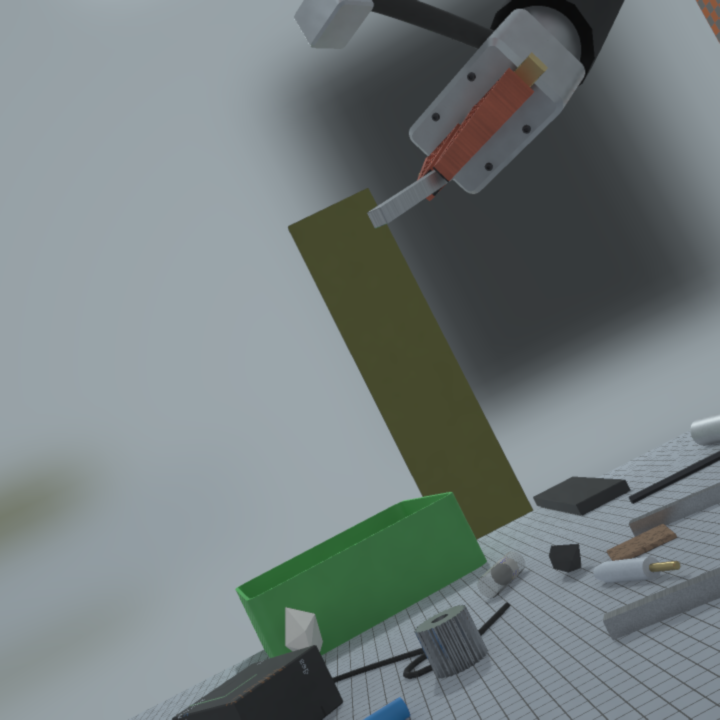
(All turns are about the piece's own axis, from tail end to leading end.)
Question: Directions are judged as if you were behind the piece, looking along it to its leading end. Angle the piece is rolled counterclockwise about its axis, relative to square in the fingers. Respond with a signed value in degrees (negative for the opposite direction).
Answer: 19.5
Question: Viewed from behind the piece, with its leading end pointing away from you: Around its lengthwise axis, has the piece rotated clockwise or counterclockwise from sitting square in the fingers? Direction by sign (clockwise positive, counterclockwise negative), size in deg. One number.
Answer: -19.5
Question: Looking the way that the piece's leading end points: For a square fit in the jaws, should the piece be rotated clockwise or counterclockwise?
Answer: Clockwise
